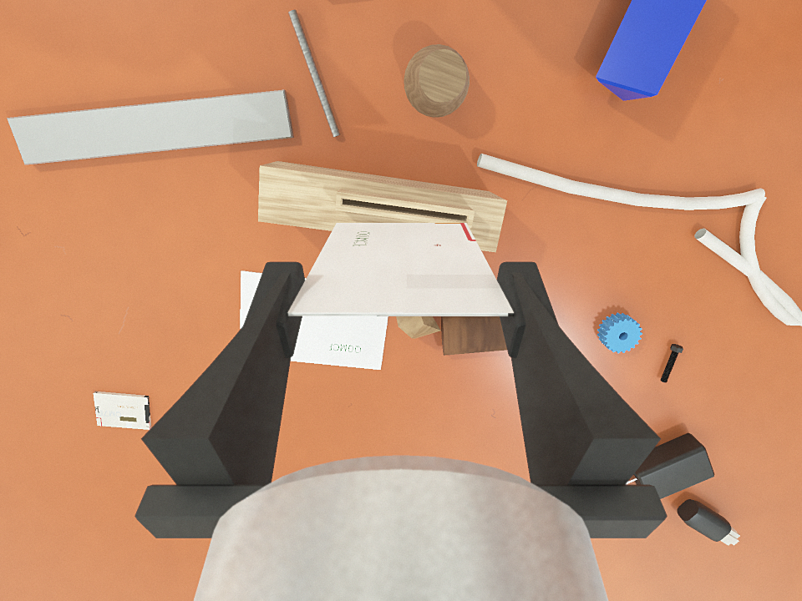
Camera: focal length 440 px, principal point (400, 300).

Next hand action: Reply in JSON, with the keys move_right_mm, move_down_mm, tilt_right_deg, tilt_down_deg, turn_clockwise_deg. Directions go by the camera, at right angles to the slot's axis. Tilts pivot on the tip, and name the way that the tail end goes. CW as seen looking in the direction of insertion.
{"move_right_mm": 2.3, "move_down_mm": -3.5, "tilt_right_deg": 3, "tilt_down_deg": -4, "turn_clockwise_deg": 8}

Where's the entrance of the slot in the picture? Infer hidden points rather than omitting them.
(405, 210)

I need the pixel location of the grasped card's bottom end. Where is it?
(401, 223)

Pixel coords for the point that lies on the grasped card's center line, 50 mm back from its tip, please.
(401, 264)

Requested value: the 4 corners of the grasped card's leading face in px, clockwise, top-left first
(340, 222), (463, 222), (463, 224), (340, 224)

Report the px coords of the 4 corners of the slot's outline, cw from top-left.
(342, 198), (467, 216), (466, 221), (342, 204)

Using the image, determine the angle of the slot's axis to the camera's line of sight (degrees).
9.6°

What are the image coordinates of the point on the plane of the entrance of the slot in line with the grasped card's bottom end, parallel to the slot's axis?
(400, 218)

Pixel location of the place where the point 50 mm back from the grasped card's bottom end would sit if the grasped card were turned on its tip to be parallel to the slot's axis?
(409, 254)
